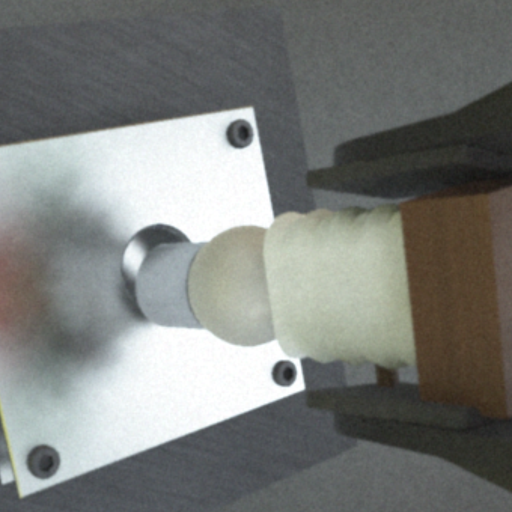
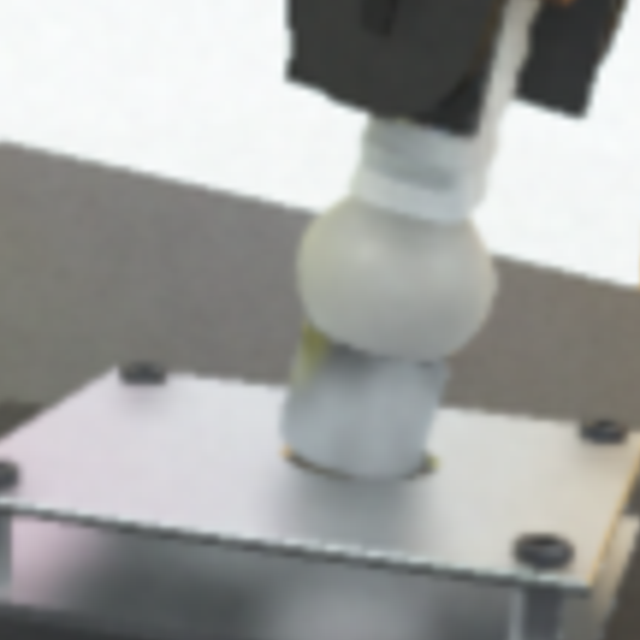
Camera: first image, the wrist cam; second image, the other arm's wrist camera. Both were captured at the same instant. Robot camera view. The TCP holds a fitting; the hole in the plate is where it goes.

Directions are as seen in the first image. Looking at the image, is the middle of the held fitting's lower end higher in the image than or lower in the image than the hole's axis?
lower
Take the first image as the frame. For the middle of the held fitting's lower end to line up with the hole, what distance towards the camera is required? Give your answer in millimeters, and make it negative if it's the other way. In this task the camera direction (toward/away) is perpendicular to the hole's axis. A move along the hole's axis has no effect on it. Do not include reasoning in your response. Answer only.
0
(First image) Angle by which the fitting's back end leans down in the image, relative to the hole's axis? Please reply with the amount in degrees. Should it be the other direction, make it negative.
1
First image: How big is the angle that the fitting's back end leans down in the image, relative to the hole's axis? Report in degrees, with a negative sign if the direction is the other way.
1
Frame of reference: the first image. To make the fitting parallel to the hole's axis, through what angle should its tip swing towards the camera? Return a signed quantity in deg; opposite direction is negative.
-12
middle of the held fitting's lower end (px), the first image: [165, 285]
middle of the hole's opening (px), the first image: [161, 269]
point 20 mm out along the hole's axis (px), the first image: [221, 265]
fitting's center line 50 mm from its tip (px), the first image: [409, 286]
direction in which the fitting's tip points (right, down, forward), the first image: [-0.60, -0.02, 0.80]
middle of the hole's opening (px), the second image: [360, 458]
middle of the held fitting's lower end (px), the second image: [348, 449]
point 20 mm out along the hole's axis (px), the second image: [374, 283]
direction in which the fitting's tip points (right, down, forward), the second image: [-0.21, 0.92, 0.33]
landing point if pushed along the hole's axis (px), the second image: [347, 463]
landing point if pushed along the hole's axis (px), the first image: [161, 285]
